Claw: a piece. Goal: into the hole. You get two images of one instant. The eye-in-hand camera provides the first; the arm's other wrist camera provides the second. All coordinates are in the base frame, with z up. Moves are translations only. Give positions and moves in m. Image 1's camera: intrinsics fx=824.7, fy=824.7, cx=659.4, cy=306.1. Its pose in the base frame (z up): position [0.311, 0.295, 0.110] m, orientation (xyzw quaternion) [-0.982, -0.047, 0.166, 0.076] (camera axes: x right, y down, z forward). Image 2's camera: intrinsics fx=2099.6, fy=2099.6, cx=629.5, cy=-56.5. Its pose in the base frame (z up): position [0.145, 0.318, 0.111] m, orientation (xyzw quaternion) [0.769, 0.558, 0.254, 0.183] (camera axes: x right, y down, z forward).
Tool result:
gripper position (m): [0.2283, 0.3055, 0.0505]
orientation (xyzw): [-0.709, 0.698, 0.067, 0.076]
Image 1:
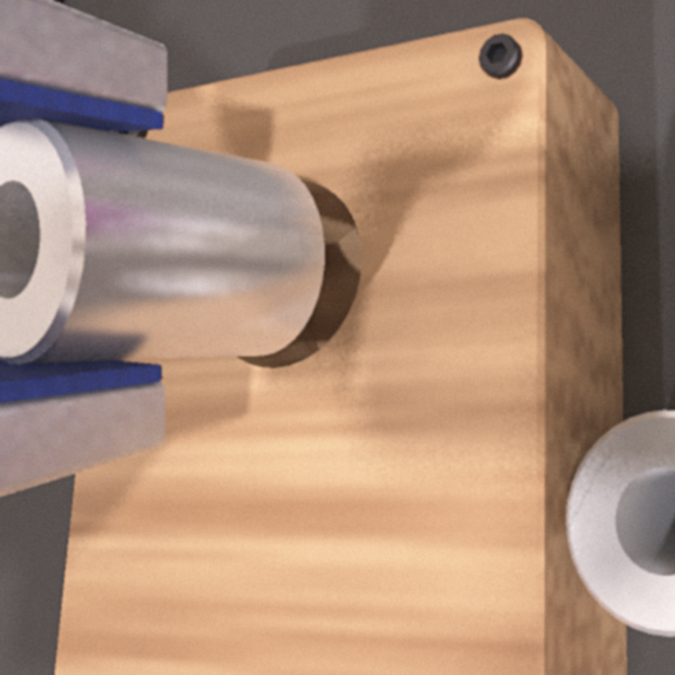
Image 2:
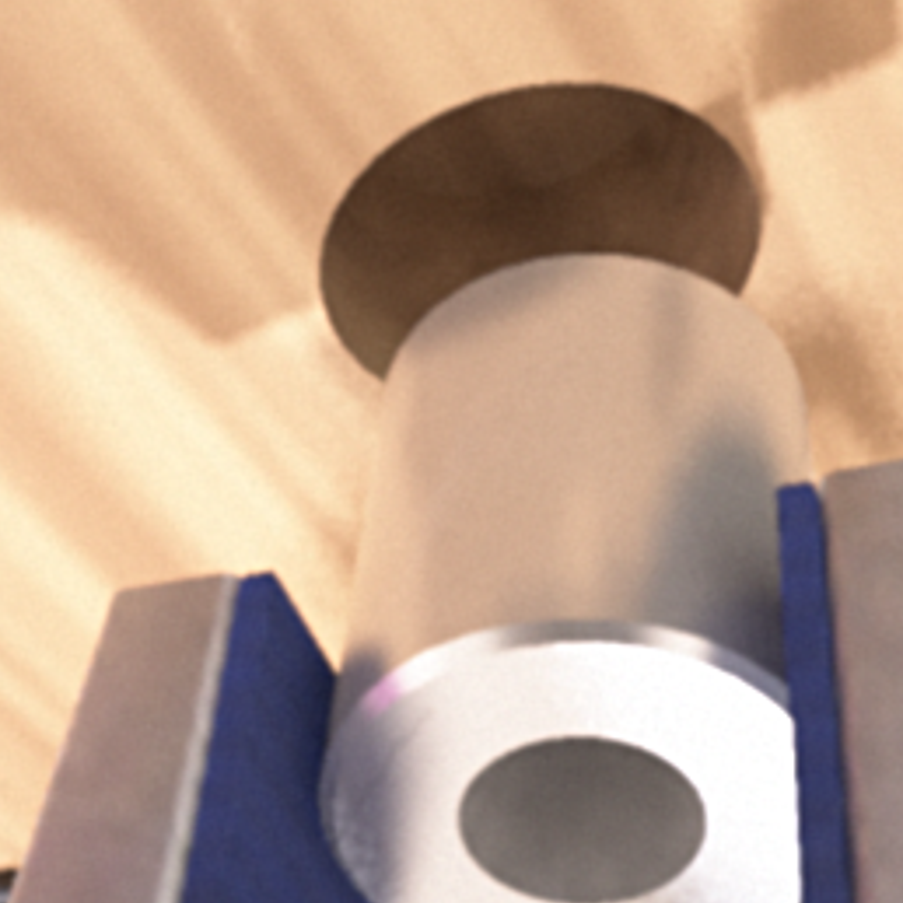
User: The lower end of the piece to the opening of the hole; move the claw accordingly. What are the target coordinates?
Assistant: [0.2236, 0.3054, 0.0418]
